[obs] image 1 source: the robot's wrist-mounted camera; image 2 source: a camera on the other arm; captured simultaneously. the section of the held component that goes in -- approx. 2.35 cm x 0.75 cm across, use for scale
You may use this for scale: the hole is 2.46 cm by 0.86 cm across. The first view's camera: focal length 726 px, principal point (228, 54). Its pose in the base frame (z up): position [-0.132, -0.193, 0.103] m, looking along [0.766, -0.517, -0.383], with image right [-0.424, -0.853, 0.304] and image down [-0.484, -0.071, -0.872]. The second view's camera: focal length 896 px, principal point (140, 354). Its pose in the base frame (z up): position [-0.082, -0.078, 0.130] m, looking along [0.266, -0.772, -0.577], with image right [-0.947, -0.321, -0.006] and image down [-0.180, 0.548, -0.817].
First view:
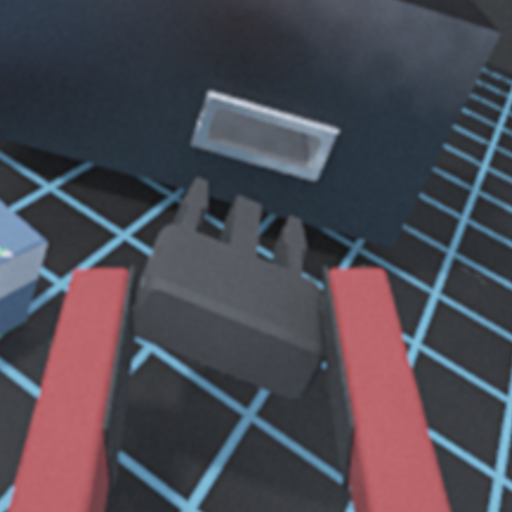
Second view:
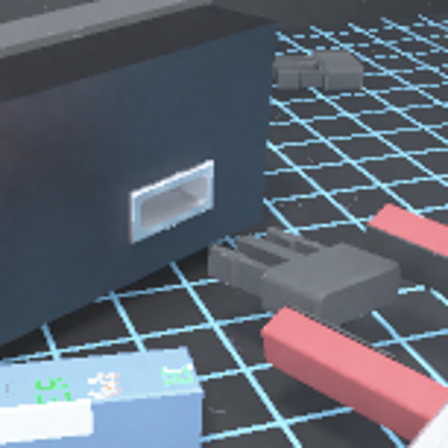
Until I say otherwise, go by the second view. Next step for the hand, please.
Swing the held component's tail end 8 degrees away from the viewer, pivoting on its leading end. Roll it 4 degrees anticlockwise, as seen from its tail end. Shift the held component 4.4 mm toward the top of the picture and 2.2 mm away from the viewer. Then guide it straight in.
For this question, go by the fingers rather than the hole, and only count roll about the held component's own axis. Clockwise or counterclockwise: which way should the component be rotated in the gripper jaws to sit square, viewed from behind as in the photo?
Counterclockwise
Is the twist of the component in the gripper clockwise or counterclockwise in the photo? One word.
clockwise
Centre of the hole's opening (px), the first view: (264, 139)
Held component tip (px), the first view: (241, 215)
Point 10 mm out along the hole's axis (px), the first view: (265, 163)
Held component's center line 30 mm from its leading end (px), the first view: (229, 314)
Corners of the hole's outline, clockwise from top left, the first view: (216, 106), (323, 138), (310, 170), (205, 139)
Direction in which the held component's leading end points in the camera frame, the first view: [0.08, -0.27, 0.96]
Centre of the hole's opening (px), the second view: (175, 202)
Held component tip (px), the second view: (241, 250)
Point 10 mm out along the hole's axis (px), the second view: (203, 214)
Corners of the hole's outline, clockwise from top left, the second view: (140, 201), (207, 173), (206, 202), (140, 232)
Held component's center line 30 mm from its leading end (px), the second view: (336, 288)
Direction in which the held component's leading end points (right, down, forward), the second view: [-0.61, -0.36, 0.70]
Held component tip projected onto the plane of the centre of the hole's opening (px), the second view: (163, 215)
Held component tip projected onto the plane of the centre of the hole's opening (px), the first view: (242, 142)
